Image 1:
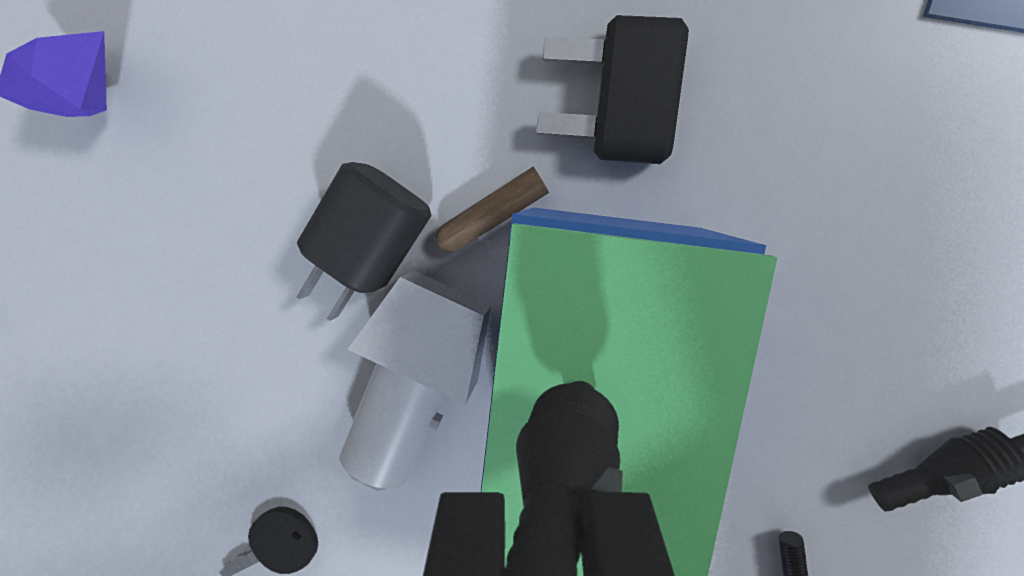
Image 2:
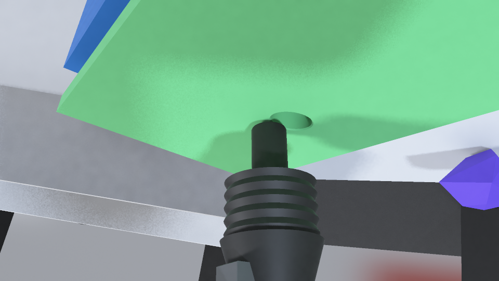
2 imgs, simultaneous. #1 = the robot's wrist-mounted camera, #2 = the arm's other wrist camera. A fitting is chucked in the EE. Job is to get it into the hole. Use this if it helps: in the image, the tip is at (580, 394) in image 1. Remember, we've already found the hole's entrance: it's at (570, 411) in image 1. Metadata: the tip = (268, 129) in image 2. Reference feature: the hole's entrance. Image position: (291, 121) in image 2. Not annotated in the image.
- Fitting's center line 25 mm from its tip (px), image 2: (272, 258)
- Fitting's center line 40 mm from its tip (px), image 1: (549, 530)

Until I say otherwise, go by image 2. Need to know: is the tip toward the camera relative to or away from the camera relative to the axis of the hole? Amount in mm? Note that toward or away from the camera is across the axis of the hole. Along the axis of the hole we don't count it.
Away, 3.0 mm

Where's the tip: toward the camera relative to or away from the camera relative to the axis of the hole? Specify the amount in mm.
Away, 3.0 mm
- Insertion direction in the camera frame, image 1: [0.12, -0.18, 0.98]
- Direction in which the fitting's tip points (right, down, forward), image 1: [0.24, -0.30, 0.92]
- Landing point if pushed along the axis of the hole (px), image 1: (580, 392)
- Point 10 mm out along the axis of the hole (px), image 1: (569, 432)

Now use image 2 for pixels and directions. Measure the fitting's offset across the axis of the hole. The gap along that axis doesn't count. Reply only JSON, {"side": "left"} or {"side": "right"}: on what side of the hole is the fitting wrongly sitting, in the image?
{"side": "left"}

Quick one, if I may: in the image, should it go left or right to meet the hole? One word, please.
right

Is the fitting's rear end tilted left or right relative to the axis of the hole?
Right

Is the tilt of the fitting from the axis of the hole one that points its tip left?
Yes
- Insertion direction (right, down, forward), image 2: [0.16, -0.92, 0.37]
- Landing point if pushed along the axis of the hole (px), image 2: (269, 124)
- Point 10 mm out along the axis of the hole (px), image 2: (284, 171)

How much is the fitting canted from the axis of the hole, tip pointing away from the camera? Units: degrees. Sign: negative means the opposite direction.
+3

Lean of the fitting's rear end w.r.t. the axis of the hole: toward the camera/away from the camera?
Toward
